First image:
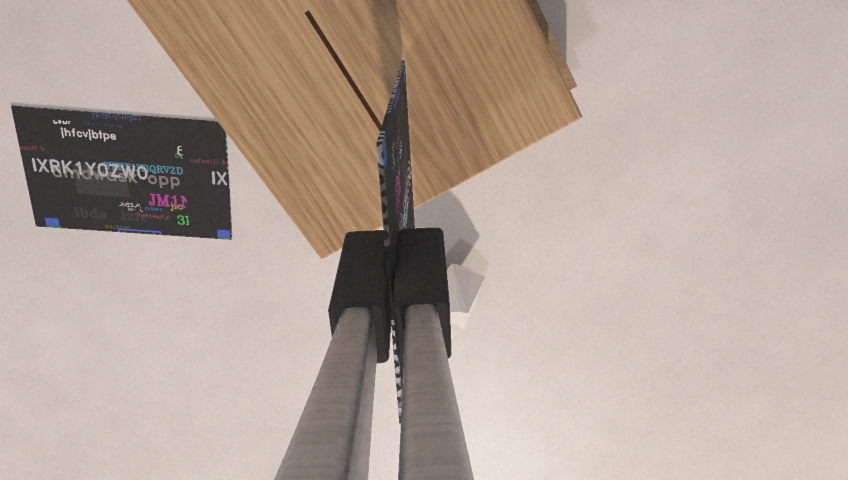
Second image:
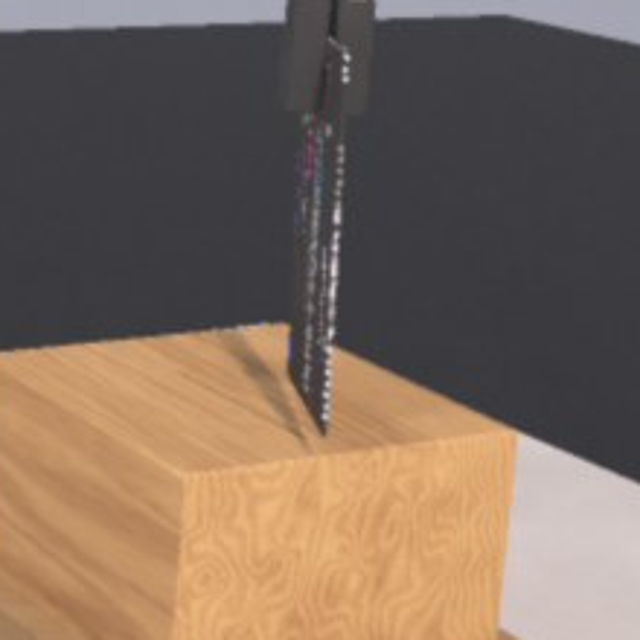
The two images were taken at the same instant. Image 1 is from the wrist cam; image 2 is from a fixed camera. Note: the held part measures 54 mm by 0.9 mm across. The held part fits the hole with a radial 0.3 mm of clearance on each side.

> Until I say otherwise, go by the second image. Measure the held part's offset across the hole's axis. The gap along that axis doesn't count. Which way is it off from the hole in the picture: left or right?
Right
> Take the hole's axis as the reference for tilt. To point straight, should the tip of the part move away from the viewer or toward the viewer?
away
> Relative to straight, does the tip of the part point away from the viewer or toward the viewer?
toward
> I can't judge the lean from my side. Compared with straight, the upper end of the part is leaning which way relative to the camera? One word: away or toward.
away
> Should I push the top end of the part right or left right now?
Right
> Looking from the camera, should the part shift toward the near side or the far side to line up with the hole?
Far side
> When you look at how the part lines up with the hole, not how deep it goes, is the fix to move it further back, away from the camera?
Yes
